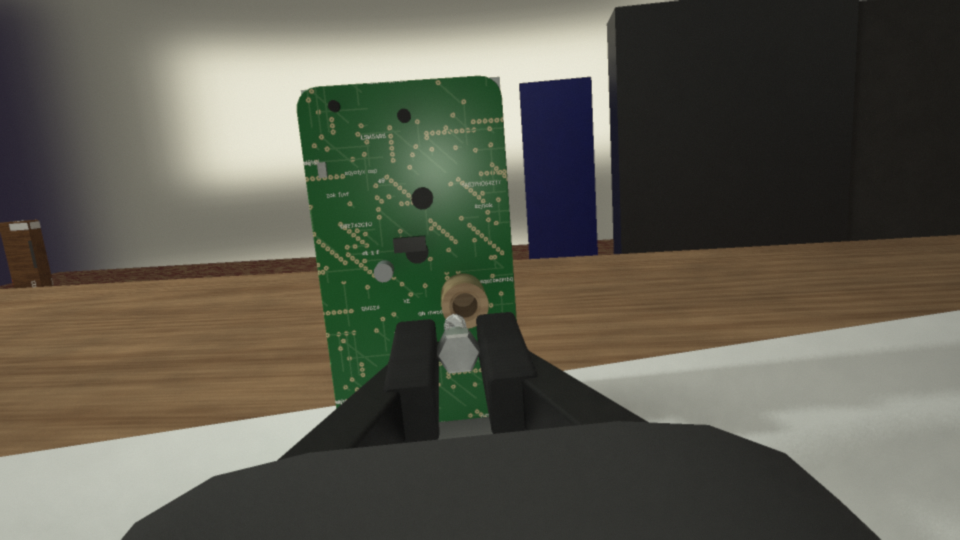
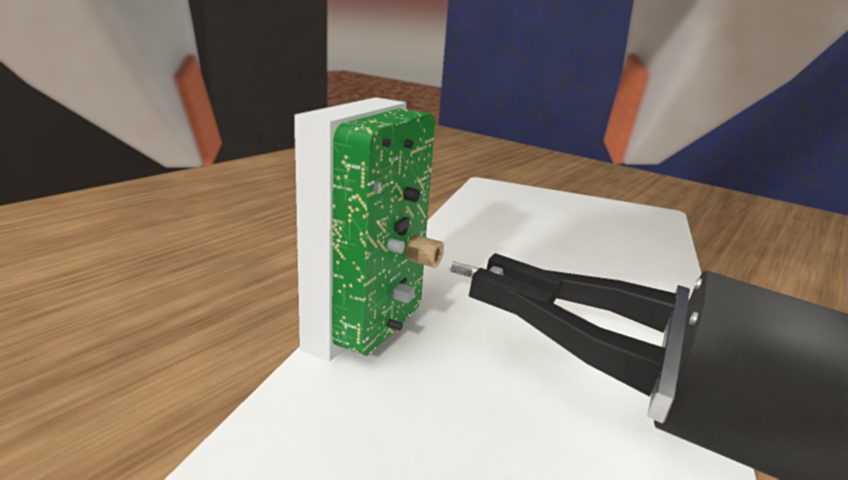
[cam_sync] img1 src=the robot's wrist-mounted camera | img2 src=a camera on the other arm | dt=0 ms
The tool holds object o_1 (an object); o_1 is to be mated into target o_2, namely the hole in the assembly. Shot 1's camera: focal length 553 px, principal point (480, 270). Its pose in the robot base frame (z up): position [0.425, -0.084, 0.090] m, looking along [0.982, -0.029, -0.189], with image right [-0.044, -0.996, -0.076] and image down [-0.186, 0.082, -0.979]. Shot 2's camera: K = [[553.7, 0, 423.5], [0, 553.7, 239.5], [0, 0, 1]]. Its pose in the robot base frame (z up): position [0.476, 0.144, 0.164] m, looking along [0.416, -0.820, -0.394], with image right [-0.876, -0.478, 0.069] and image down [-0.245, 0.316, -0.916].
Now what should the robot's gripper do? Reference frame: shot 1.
Shift the object 3 mm to the right and 3 mm toward the top of the picture. Then slide it straight in.

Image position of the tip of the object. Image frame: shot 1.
(455, 324)

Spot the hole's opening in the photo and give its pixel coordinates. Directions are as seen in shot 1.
(465, 306)

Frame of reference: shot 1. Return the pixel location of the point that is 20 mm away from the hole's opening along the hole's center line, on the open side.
(469, 325)

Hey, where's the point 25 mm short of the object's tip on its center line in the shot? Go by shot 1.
(458, 354)

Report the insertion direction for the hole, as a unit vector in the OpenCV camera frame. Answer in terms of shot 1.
[-0.08, -0.18, 0.98]

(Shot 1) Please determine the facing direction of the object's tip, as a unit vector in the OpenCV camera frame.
[-0.08, -0.18, 0.98]

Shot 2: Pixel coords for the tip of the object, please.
(451, 266)

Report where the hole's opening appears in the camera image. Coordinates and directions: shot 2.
(438, 254)

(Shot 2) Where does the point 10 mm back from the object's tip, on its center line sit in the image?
(470, 271)

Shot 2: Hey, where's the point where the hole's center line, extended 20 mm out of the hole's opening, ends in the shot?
(475, 264)

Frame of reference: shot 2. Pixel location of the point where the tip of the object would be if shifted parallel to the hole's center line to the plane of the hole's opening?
(434, 261)

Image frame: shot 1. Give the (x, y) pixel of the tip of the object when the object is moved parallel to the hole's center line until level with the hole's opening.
(454, 315)
